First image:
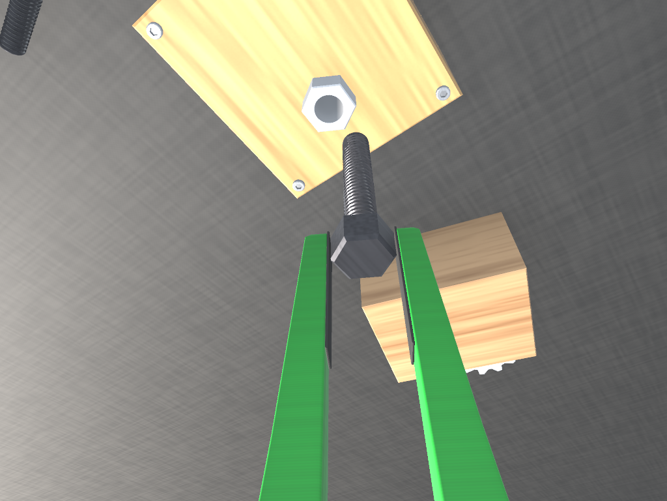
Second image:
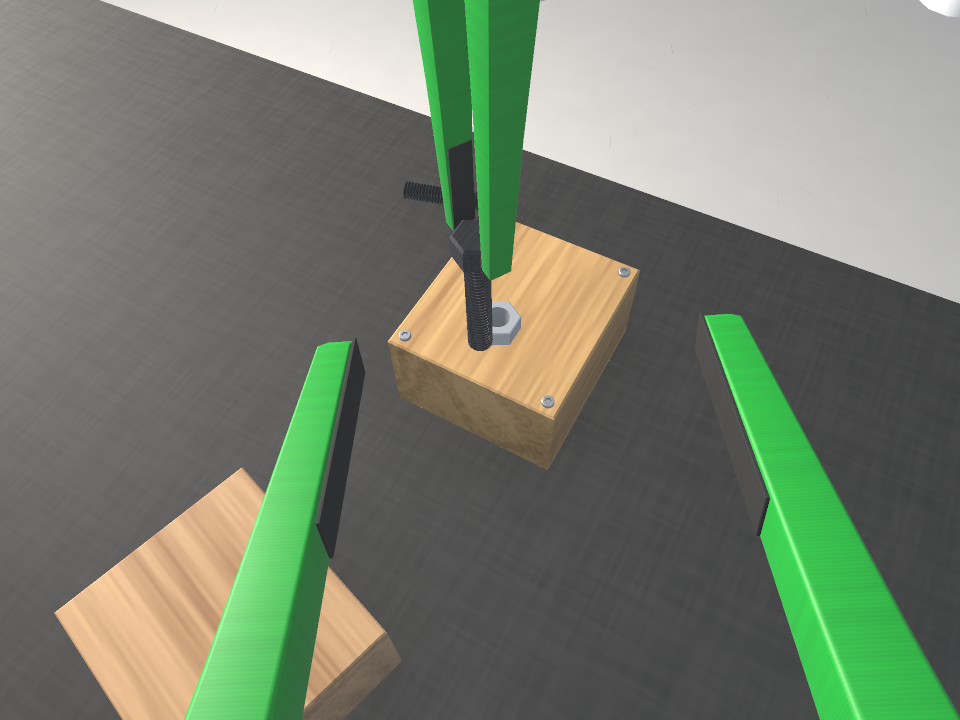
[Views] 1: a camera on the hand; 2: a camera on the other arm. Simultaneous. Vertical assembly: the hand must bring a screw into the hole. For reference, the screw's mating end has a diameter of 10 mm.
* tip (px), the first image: [355, 143]
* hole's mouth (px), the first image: [328, 109]
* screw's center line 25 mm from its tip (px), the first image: [358, 181]
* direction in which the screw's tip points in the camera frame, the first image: [0.00, -0.67, 0.75]
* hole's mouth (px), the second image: [497, 317]
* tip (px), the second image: [480, 341]
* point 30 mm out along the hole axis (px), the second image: [497, 269]
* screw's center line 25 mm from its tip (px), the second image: [478, 303]
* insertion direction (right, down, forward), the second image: [0.02, 0.55, 0.84]
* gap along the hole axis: 2.4 mm
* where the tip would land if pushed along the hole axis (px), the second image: [480, 345]
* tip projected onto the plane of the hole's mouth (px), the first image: [355, 140]

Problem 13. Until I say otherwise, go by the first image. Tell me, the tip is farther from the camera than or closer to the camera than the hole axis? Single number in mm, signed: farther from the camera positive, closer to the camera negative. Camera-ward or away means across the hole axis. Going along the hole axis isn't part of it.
12.5

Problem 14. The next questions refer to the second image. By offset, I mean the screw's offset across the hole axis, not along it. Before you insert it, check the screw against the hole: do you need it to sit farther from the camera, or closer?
Farther
